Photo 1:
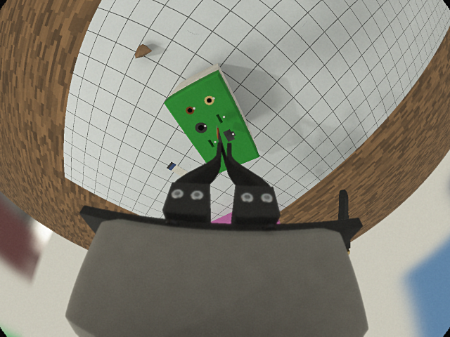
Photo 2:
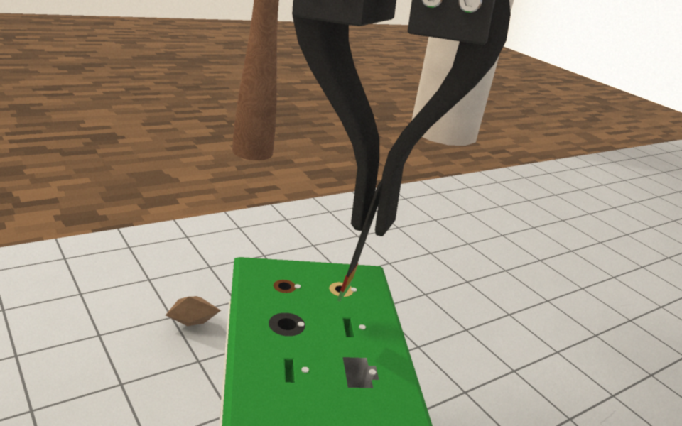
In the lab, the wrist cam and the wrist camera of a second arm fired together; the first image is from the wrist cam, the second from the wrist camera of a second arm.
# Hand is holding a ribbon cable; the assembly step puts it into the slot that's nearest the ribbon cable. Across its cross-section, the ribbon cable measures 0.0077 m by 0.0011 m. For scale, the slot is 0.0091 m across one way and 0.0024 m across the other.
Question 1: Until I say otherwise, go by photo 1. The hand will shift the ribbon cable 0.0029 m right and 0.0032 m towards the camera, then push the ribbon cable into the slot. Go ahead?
No. Tilt the ribbon cable's tail end 8° left and 6° towards the camera, pivoting on its tip. Roll it 28° counterclockwise, as seen from its tail end. Then make that move, and guide it straight in.
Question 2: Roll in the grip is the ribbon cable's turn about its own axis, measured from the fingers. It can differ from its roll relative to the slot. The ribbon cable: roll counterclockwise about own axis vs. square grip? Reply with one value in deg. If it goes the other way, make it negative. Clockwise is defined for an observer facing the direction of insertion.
-1
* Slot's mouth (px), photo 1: (219, 118)
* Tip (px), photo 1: (216, 128)
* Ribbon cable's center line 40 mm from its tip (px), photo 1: (225, 161)
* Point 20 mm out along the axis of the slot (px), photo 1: (220, 128)
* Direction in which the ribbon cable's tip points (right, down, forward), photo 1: [-0.19, -0.71, 0.67]
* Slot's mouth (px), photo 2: (348, 327)
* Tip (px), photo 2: (343, 293)
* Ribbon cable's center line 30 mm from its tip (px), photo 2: (370, 215)
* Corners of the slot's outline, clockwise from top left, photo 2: (343, 317), (350, 318), (354, 336), (346, 336)
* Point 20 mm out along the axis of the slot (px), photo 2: (359, 274)
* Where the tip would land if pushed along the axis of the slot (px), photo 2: (336, 329)
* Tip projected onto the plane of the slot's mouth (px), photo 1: (216, 122)
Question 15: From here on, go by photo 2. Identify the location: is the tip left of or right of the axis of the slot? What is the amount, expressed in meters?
Left, 0.0035 m
